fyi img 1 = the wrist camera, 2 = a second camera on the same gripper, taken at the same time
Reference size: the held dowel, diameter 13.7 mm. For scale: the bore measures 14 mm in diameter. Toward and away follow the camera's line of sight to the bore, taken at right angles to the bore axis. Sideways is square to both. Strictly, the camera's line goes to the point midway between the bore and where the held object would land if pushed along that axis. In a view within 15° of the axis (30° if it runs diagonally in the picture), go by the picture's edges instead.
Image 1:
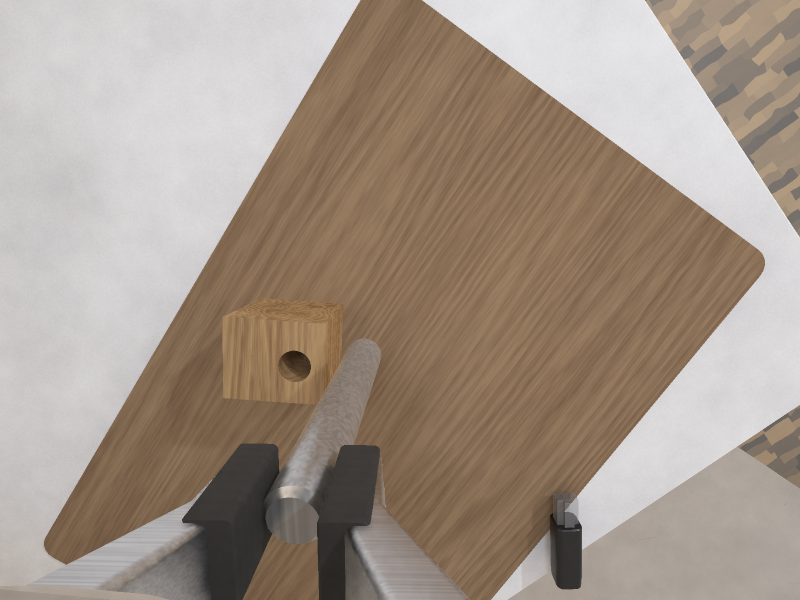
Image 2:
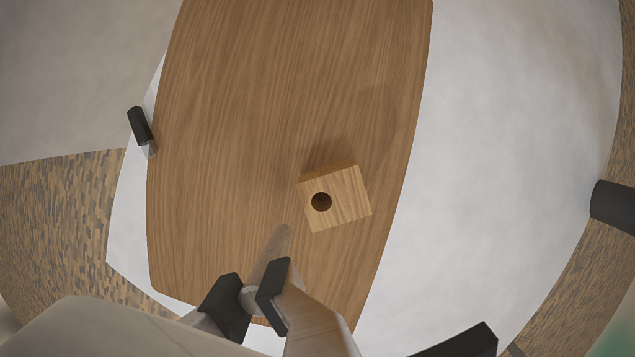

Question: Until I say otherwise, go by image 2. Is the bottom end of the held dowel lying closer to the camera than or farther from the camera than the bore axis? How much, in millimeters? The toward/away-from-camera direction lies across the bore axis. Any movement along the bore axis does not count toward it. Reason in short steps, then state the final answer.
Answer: Image 2: tip at [283, 232], bore at [321, 202]
Image 1: tip at [364, 353], bore at [294, 366]
Let g be the gap along the axis, d the offset away from image 2's camera, and s the offset to the right in image 2
s ≈ -21.1 mm
In image 2 it looks 20.0 mm out along the axis: 0.26 g + 0.94 d + 0.23 s = 20.0
In image 1 it looks -20.6 mm out along the axis: 0.43 g - 0.9 d + 0.09 s = -20.6
Solving: g = 7.5 mm, d = 24.4 mm
=> farther, 24.4 mm
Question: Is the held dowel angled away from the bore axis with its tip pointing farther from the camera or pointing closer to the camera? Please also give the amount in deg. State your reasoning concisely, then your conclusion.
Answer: If it were straight, the held dowel would be seen about 24° from end-on
It's seen about 19° from end-on
Its tail end leans 24 - 19 = 5° closer to the camera, so its tip points farther from the camera
=> farther, 5°
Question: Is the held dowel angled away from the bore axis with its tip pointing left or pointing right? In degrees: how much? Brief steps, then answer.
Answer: Tip at [283, 232]
50 mm back along its center line: [271, 263]
If it were straight, that would be at [269, 271]
The difference has a component of 0.6 px right
At about 2.07 px/mm, that's 0.6 / 2.07 = 0.3 mm
Its tail end leans asin(0.3 / 50) = 0° that way
=> 0°
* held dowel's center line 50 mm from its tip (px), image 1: [335, 420]
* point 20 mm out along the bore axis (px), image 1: [279, 384]
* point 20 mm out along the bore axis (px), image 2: [321, 210]
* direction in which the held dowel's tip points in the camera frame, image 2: [-0.01, -0.08, 1.00]
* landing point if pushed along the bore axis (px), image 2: [284, 228]
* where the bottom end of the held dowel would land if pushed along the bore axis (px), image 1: [366, 347]
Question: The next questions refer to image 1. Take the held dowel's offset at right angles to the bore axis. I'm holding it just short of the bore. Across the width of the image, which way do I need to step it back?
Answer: To the left.
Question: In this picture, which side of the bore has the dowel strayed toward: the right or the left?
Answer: It has strayed toward the right.
